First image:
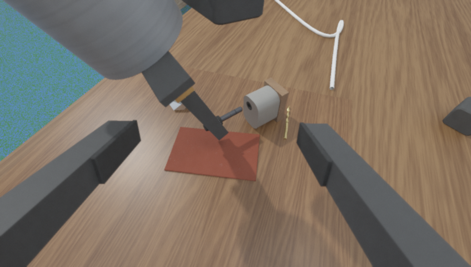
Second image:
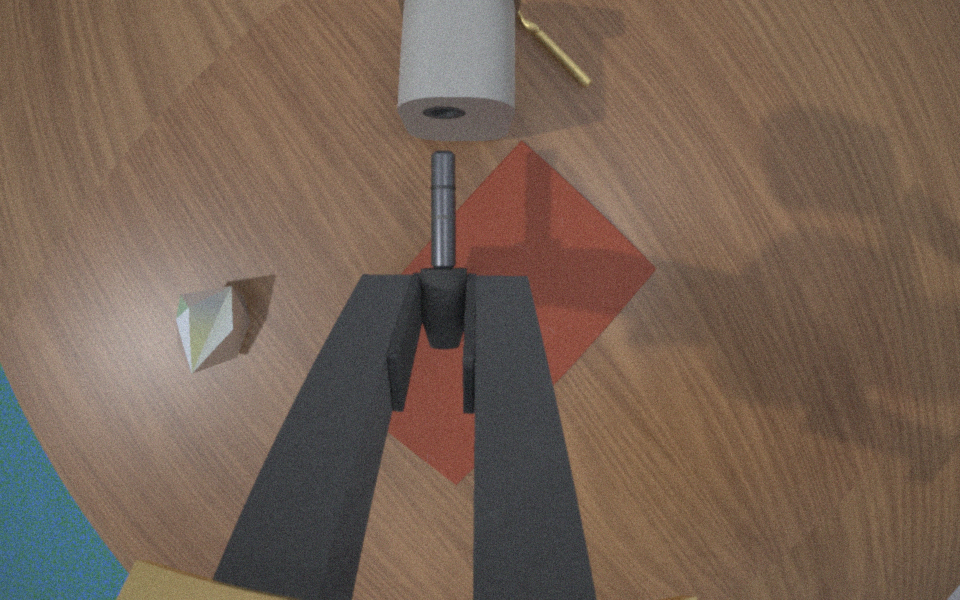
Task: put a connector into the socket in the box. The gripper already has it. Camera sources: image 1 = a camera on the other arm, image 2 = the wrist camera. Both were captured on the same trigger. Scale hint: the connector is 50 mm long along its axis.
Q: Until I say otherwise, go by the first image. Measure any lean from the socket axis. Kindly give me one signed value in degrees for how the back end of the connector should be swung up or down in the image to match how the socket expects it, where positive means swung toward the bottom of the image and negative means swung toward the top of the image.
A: -2°

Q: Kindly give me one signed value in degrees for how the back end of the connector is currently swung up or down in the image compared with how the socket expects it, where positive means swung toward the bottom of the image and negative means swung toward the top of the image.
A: +2°

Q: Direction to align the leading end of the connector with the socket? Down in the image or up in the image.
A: Down

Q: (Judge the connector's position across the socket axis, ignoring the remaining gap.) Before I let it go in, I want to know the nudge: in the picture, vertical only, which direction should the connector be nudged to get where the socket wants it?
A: Down

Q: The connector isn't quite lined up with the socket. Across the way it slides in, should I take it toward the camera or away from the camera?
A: away

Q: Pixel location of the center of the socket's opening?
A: [249, 105]

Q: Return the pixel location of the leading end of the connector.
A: [241, 108]

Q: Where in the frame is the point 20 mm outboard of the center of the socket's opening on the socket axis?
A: [235, 112]

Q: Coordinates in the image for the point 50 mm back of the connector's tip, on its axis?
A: [204, 128]

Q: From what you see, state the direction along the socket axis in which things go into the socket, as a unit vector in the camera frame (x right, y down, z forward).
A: [0.84, -0.45, 0.31]

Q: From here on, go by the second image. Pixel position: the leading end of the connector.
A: [443, 151]

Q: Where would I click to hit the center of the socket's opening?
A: [444, 112]

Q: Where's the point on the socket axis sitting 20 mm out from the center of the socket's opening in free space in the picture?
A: [442, 186]

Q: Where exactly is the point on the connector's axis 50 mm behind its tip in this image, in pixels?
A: [444, 345]

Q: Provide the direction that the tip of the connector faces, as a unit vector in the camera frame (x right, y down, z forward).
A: [0.00, -0.99, -0.13]

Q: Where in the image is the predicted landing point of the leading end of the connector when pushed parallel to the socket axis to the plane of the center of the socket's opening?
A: [444, 110]

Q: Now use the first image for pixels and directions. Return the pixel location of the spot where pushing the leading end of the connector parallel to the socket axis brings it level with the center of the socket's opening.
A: [249, 104]

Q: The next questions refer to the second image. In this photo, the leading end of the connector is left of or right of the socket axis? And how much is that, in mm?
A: Right, 0.1 mm
